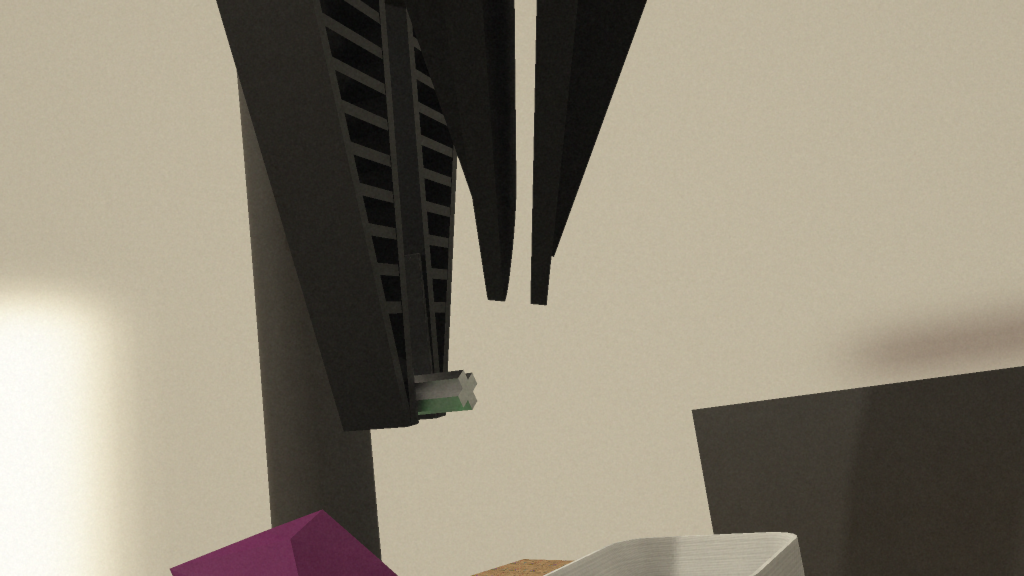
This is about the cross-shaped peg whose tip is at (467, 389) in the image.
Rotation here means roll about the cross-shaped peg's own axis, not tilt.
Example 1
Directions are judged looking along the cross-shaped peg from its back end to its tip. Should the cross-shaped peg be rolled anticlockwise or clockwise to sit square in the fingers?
anticlockwise

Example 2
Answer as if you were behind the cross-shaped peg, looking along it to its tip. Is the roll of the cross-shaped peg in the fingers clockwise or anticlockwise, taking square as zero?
clockwise

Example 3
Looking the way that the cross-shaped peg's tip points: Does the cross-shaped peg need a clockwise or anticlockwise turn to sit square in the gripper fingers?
anticlockwise

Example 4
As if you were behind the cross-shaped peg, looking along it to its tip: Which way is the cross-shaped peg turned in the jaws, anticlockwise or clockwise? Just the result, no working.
clockwise
